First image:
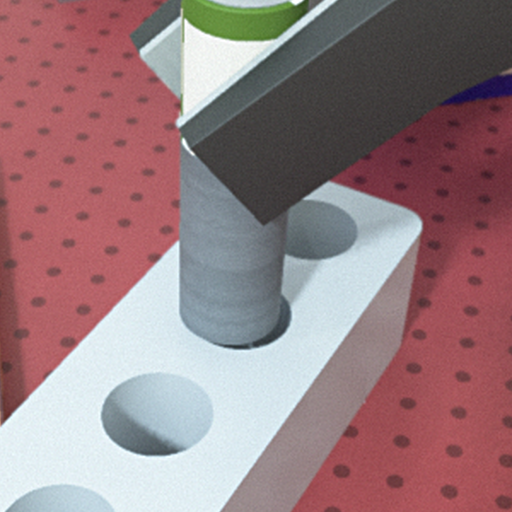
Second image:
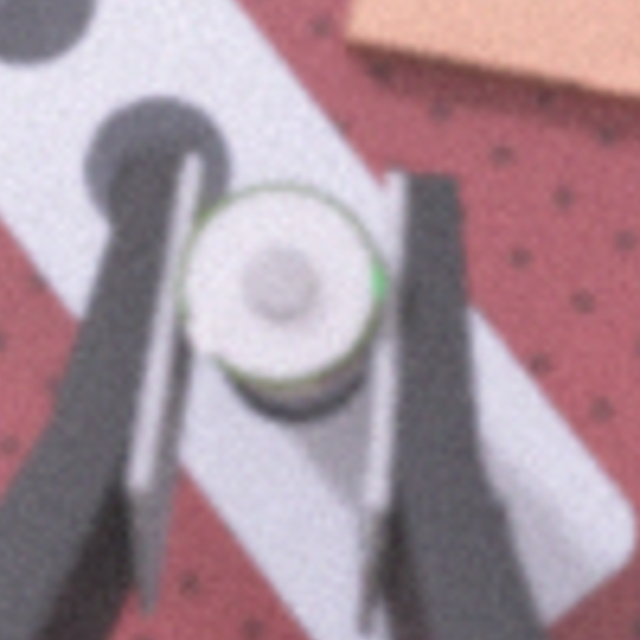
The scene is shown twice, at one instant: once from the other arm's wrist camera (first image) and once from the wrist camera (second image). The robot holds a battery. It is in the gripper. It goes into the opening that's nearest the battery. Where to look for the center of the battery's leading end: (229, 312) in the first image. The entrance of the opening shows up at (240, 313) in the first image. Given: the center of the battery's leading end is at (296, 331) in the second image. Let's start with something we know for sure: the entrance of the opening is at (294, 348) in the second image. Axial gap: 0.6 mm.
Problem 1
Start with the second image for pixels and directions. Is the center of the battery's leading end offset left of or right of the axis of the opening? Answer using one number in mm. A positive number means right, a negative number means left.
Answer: 0.2
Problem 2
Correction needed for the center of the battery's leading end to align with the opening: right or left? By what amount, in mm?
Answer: 0.2 mm left
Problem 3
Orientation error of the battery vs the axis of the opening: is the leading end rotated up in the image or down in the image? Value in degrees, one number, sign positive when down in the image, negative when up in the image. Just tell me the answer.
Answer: -1.2
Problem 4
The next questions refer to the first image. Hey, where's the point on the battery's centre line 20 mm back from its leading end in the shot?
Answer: (235, 198)
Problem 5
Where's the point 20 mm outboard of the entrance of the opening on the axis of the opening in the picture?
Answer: (244, 201)
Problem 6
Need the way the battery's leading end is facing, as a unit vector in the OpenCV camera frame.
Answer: [-0.04, 0.70, 0.72]
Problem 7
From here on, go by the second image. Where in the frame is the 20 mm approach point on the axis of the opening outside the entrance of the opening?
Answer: (288, 330)
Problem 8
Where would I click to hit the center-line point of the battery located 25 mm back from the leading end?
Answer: (289, 311)
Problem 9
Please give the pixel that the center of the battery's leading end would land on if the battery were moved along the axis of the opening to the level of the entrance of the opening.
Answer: (296, 331)
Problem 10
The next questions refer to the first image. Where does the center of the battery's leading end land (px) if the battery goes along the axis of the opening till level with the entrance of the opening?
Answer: (229, 315)
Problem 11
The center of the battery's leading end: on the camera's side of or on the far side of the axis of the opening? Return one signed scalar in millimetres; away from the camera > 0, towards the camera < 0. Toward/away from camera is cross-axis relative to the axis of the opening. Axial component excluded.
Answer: -0.5
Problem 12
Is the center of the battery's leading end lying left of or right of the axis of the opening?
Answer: left
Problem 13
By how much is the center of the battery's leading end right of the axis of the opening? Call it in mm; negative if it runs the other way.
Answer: -1.6
